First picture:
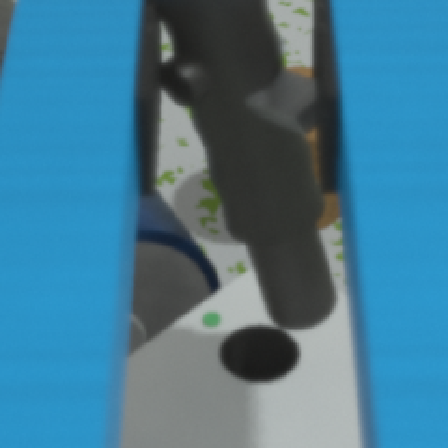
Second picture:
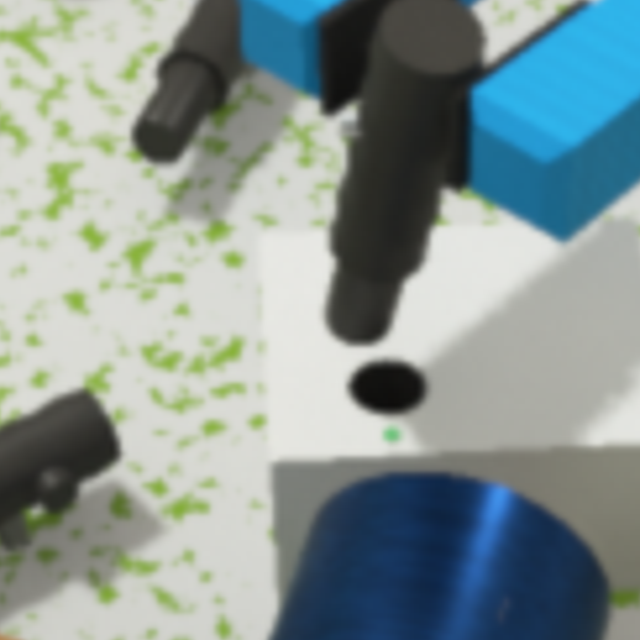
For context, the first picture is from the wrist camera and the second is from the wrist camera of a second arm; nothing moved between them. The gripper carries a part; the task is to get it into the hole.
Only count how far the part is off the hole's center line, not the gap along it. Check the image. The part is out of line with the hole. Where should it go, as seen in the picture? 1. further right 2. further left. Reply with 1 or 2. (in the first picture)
2

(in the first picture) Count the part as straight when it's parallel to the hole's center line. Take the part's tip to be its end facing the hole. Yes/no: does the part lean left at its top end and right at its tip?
yes

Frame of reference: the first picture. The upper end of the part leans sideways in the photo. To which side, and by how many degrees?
Left, 13°
